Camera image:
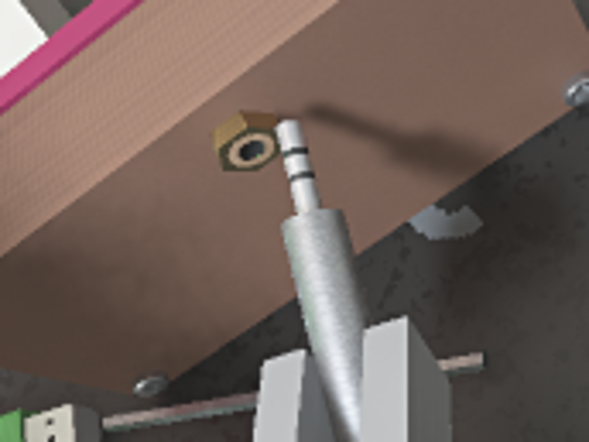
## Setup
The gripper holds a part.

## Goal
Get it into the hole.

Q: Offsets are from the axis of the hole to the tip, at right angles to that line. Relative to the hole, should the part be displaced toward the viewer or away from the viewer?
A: Away from the viewer
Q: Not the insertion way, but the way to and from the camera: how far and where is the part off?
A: 3.0 mm too close to the camera
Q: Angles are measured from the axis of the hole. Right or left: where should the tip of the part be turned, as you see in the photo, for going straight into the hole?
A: left
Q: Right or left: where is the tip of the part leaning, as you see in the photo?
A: right
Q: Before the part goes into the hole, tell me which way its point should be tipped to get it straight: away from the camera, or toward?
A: Away
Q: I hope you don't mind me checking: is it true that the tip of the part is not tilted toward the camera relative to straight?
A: No
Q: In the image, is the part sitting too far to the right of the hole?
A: Yes
